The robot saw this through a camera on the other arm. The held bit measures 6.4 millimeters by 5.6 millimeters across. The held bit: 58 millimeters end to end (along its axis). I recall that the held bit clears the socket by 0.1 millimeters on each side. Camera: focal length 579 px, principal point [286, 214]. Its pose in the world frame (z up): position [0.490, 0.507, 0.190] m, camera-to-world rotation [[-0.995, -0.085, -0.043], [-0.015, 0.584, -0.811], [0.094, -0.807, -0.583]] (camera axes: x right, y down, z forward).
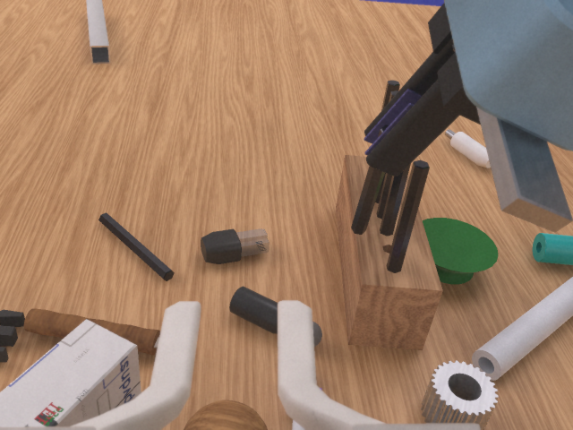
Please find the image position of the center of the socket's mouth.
[389, 249]
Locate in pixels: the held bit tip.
[358, 229]
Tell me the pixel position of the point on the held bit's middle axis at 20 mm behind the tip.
[367, 199]
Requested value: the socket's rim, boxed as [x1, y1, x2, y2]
[382, 244, 396, 253]
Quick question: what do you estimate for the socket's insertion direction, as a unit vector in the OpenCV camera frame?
[-0.09, 0.81, 0.58]
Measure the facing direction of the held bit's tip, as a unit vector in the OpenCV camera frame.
[-0.09, 0.61, 0.79]
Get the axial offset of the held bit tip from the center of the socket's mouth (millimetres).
9 mm
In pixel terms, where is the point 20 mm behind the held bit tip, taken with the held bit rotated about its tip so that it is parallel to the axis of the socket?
[366, 190]
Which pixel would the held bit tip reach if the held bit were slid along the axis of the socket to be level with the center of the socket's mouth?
[355, 245]
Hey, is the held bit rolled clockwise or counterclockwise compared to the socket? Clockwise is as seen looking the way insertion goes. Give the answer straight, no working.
Counterclockwise
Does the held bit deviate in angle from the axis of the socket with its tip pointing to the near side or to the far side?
Far side
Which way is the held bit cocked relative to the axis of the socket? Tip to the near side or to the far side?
Far side
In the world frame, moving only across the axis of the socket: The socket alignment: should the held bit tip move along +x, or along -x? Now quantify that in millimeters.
-x, 15 mm
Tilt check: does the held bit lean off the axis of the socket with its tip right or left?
Left
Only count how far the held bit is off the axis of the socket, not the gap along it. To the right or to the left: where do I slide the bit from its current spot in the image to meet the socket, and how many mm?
To the right, 15 mm
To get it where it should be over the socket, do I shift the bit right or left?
right
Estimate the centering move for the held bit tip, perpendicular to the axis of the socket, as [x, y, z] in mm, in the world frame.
[-15.2, 0.6, 0.0]
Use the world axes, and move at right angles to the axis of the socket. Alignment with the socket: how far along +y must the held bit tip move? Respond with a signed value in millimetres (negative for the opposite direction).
1
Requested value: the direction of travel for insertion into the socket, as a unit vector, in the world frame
[0.00, 0.00, -1.00]
